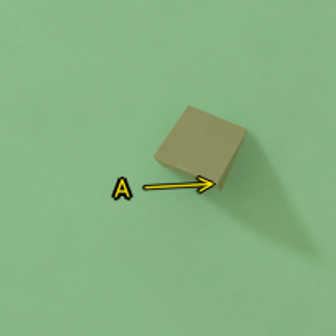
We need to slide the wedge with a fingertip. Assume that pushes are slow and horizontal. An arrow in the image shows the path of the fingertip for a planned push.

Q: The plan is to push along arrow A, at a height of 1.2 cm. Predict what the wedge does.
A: It slides, and turns counterclockwise by about 20° (seen from above).
